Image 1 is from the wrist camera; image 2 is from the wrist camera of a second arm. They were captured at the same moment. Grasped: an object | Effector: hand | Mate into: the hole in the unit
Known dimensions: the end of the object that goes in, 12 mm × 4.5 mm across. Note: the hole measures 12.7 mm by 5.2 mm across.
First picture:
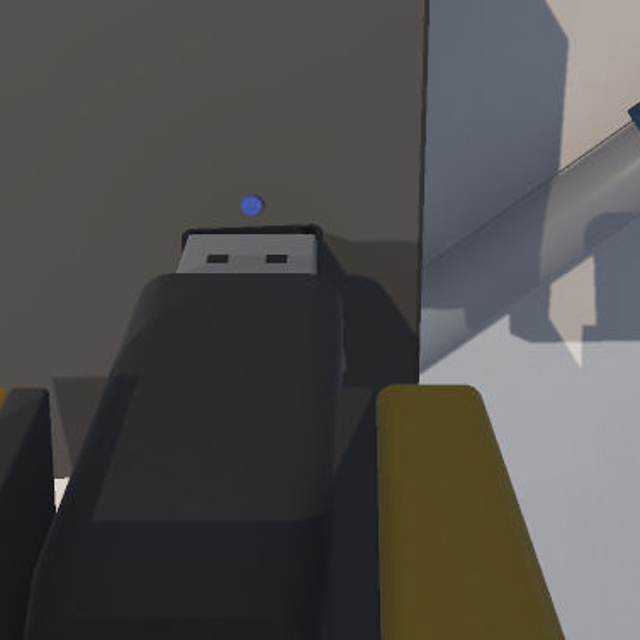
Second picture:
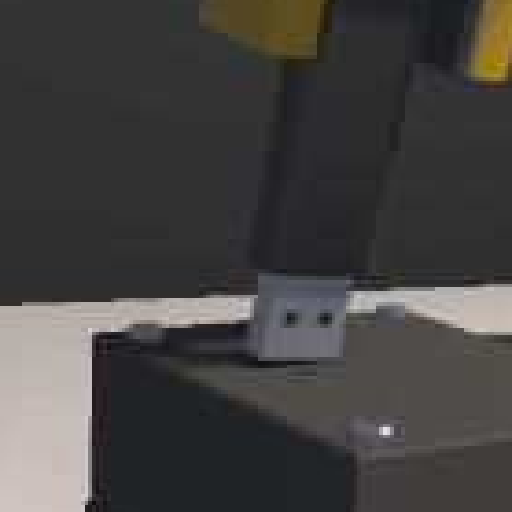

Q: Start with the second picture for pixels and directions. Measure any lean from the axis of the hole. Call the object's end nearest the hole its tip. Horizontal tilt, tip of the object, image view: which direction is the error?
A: Left

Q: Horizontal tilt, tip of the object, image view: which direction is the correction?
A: Right

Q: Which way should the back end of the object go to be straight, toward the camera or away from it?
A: Away from the camera, by 5°.
